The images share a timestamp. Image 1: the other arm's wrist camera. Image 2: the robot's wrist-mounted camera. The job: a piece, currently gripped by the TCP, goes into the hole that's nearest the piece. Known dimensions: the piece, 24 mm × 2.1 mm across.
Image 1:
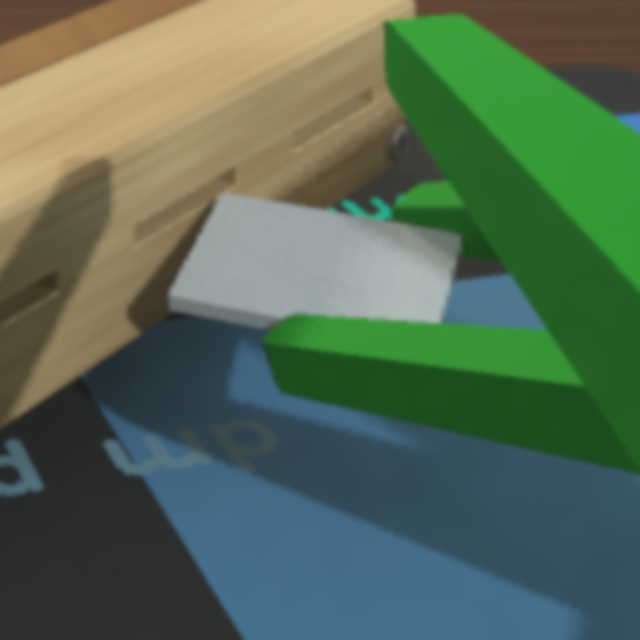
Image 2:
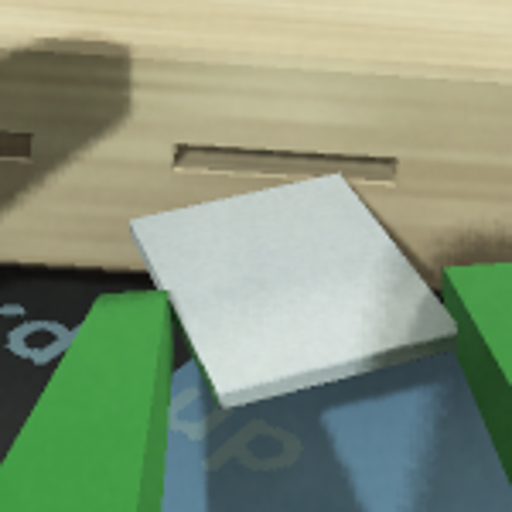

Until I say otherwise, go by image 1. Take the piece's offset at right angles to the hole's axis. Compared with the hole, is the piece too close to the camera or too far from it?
Too close
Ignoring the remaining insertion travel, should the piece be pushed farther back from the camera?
Yes.
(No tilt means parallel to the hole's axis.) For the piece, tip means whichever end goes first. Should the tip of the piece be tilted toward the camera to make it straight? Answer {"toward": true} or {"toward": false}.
{"toward": false}
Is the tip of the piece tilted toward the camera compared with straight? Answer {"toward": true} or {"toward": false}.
{"toward": true}
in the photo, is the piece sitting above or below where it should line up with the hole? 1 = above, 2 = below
2
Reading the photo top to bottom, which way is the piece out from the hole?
Toward the bottom
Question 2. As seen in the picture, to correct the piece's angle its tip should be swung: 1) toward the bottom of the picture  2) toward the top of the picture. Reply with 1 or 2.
2
